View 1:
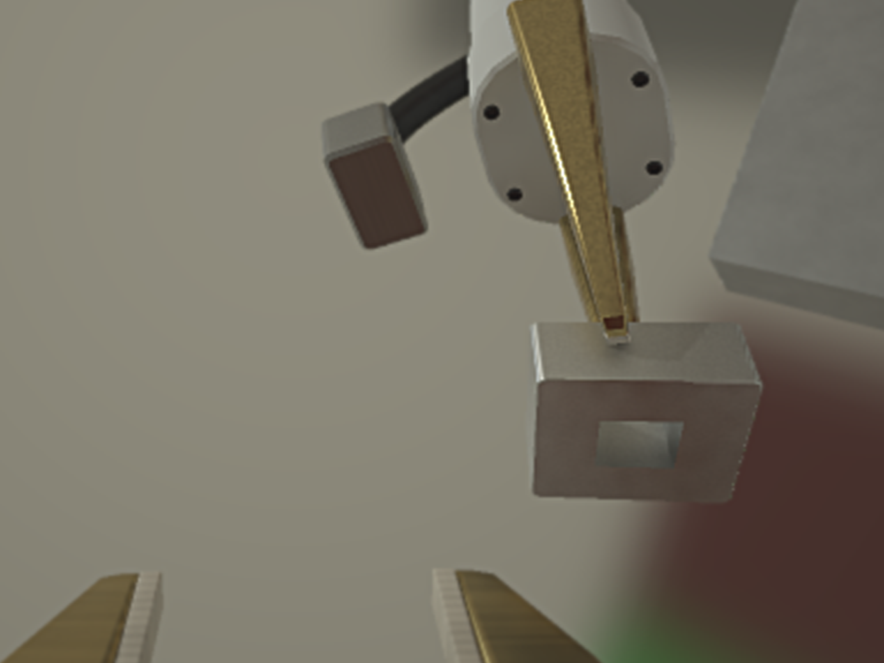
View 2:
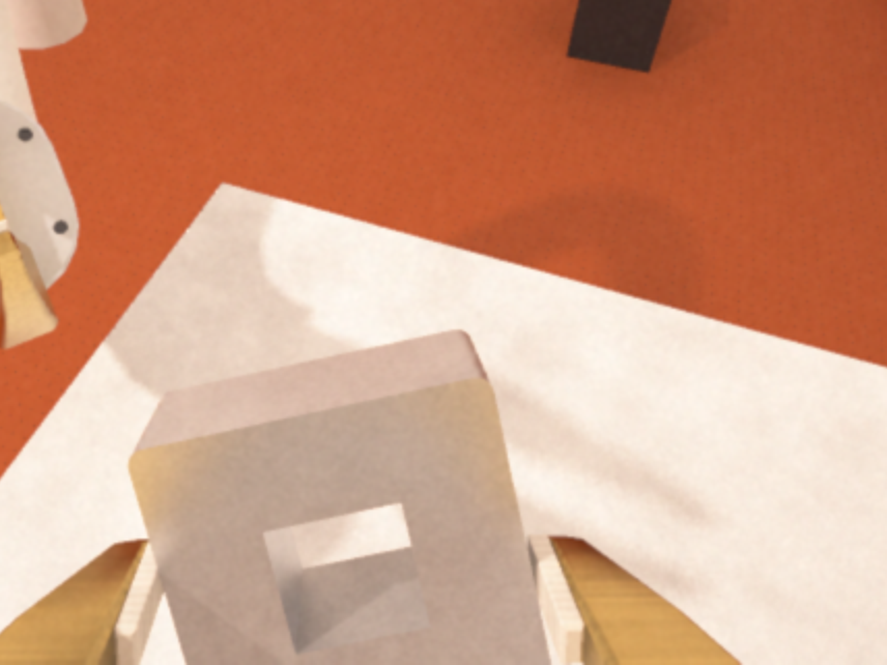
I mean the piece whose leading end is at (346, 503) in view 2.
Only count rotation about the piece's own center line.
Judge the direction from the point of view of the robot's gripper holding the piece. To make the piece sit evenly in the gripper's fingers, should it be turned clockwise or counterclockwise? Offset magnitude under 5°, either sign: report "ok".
Clockwise
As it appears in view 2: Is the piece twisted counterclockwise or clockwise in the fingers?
Counterclockwise
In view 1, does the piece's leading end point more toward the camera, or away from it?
Toward
